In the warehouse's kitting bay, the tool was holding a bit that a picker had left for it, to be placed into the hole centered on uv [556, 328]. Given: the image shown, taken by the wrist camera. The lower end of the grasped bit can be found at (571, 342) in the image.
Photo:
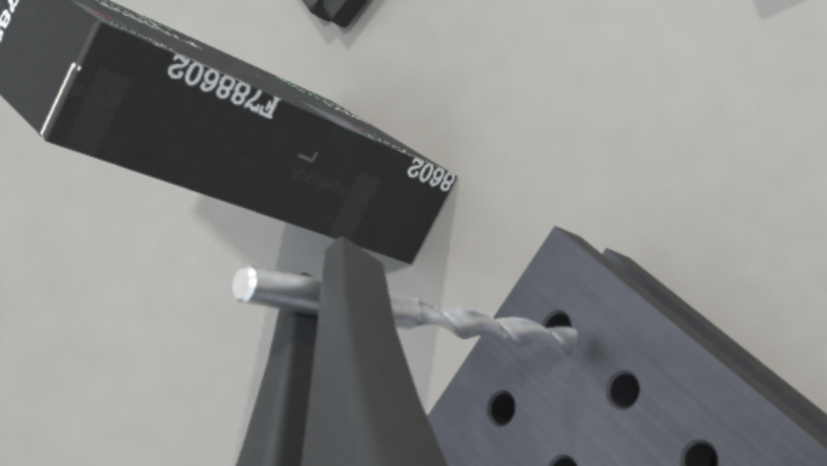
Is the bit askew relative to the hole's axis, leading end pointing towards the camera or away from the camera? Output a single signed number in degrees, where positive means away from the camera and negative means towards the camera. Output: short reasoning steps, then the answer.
If it were straight, the bit would be seen about 36° from end-on
It's seen about 40° from end-on
Its tail end leans 40 - 36 = 4° away from the camera, so its leading end points towards the camera
So: -4
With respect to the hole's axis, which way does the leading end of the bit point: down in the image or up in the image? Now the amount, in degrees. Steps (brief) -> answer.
Leading end at (571, 342)
50 mm back along its center line: (300, 293)
If it were straight, that would be at (322, 265)
The difference has a component of 34.5 px down in the image
At about 8.57 px/mm, that's 34.5 / 8.57 = 4.0 mm
Its tail end leans asin(4.0 / 50) = 5° that way, so its leading end points up in the image
So: 5 deg up
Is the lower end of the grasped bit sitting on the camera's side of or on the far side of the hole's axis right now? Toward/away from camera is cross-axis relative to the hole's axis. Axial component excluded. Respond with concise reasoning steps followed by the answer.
Leading end at (571, 342), hole at (556, 328)
Gap along the axis ≈ 2.8 mm
Pushed straight in, it lands at (581, 345)
Its miss has a component of 29.7 px towards the camera
Scale that way ≈ 5.46 px/mm
Offset = 29.7 / 5.46 = 5.4 mm
So: Camera's side
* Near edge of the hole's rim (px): (568, 332)
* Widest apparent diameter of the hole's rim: 31 px
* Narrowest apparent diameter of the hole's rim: 25 px
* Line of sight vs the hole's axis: 37 deg
